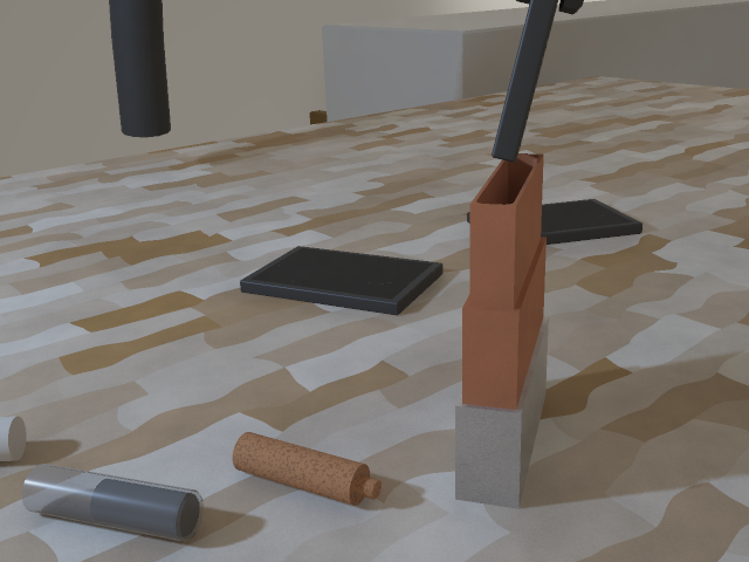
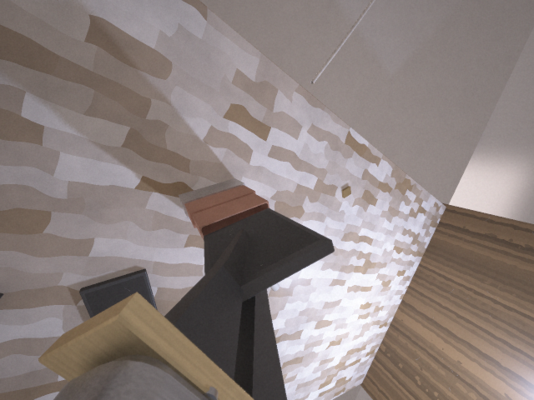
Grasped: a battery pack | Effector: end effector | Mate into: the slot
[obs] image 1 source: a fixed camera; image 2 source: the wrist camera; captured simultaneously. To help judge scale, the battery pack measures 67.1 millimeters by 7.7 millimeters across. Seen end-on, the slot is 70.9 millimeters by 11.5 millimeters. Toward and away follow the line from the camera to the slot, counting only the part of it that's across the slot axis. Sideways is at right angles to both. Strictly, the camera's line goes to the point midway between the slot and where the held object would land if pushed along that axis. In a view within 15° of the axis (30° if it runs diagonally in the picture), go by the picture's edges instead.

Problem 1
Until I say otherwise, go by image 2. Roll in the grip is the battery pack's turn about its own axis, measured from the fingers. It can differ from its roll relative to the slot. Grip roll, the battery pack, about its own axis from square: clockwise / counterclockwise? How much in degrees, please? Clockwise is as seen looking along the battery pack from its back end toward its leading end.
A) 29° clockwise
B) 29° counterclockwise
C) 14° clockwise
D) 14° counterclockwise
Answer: C
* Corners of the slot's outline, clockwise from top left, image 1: (509, 153), (540, 154), (512, 205), (474, 203)
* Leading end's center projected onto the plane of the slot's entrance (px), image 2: (236, 221)
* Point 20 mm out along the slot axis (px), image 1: (512, 117)
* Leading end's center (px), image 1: (506, 152)
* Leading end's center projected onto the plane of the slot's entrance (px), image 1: (506, 174)
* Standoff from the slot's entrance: 7.7 mm
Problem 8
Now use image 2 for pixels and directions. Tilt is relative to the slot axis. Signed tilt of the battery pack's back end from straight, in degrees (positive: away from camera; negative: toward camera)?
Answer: -15°
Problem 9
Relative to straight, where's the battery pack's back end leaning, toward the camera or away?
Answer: It's leaning toward the camera.
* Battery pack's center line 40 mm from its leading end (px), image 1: (537, 32)
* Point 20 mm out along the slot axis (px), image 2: (246, 227)
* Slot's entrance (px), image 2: (237, 219)
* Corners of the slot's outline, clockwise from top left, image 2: (200, 227), (267, 202), (269, 212), (204, 238)
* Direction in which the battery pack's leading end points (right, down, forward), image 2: [-0.31, -0.13, 0.94]
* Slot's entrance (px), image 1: (510, 176)
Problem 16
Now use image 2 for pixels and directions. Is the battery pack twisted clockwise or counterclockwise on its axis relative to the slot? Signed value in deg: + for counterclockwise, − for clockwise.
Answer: +6
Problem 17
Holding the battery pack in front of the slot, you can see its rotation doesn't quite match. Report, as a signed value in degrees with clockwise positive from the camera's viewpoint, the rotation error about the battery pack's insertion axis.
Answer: -6 degrees
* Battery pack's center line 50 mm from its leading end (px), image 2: (251, 241)
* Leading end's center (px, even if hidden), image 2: (239, 224)
